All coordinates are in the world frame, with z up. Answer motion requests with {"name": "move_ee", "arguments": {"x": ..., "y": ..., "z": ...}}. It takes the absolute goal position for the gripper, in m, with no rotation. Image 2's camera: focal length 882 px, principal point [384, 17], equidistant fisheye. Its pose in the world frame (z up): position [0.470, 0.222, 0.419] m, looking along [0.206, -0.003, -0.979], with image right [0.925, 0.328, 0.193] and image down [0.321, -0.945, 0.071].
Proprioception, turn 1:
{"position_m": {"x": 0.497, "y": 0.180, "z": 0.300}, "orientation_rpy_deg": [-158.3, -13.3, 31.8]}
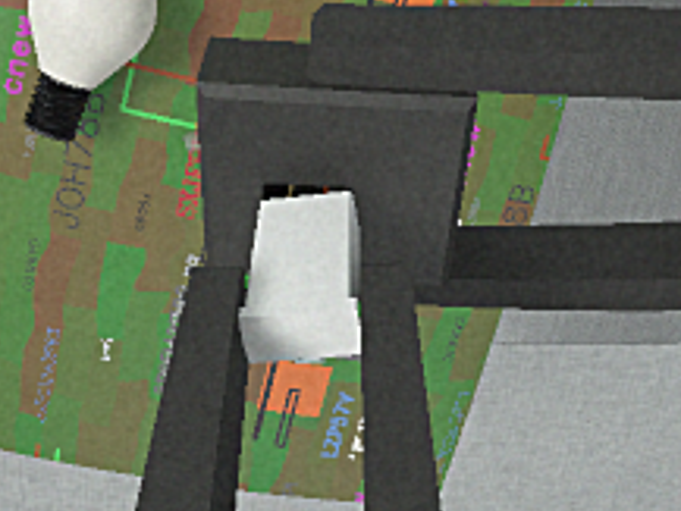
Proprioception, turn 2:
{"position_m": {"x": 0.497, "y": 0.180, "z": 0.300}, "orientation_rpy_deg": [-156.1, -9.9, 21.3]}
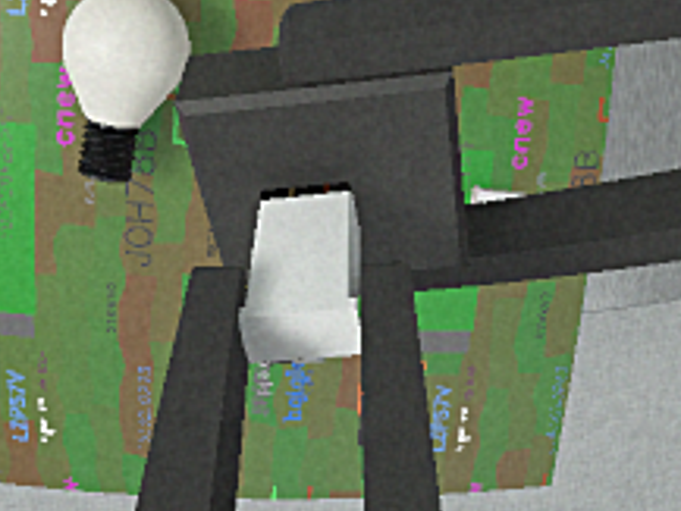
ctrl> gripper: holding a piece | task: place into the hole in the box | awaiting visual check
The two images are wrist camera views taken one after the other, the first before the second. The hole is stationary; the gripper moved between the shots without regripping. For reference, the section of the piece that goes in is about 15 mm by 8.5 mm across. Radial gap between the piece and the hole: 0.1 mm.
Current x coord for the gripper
0.497 m
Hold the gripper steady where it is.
{"name": "move_ee", "arguments": {"x": 0.497, "y": 0.180, "z": 0.300}}
